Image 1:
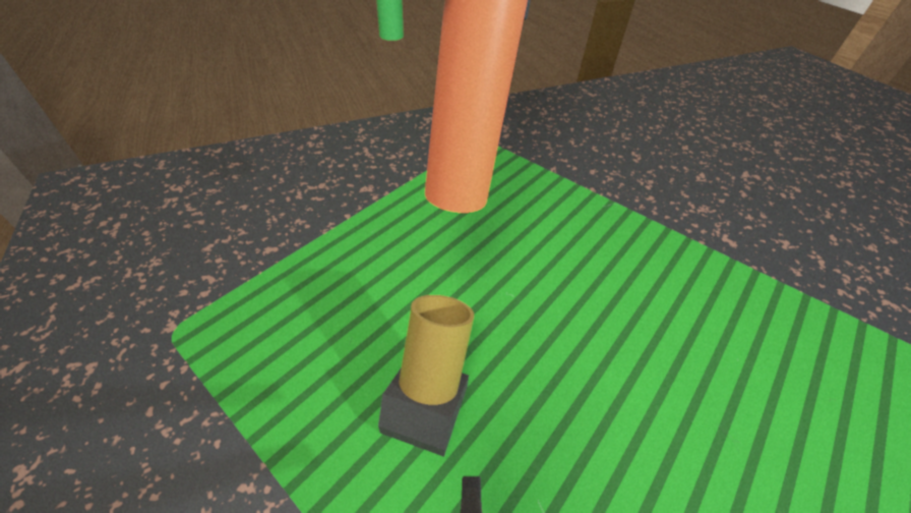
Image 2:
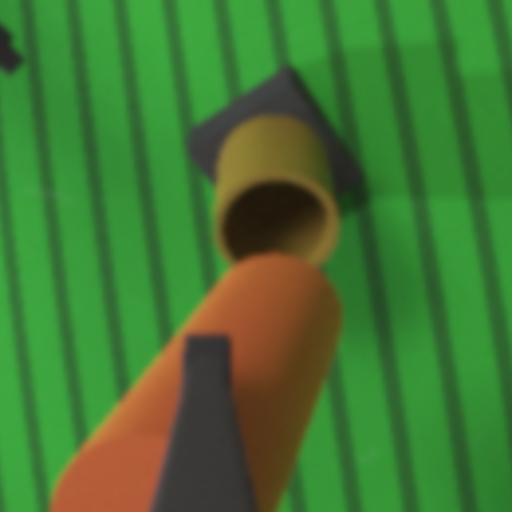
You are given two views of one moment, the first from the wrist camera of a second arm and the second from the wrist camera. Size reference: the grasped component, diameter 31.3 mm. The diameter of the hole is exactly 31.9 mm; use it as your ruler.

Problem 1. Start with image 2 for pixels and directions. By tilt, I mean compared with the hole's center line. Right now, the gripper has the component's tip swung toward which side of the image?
Right

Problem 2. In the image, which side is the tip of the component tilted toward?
Right

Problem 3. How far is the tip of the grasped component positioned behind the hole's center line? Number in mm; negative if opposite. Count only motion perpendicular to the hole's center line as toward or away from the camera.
-7.1

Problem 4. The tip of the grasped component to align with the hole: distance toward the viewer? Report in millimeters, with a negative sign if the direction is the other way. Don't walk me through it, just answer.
-7.1

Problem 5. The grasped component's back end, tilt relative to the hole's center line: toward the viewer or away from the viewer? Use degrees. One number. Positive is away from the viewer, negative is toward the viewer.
-12

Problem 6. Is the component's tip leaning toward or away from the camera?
It's leaning away from the camera.
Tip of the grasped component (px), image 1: x=455, y=196
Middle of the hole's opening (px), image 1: x=442, y=309
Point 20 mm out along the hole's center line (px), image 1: x=449, y=278
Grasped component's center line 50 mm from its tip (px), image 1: x=471, y=93
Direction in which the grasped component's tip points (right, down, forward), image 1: [-0.13, 0.81, 0.57]
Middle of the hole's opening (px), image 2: x=276, y=228
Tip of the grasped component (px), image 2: x=276, y=317
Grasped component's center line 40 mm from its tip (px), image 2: x=244, y=375
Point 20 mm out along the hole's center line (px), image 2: x=277, y=258
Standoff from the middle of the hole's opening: 67.2 mm
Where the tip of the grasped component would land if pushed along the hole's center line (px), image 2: x=273, y=206
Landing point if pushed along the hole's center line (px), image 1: x=434, y=313
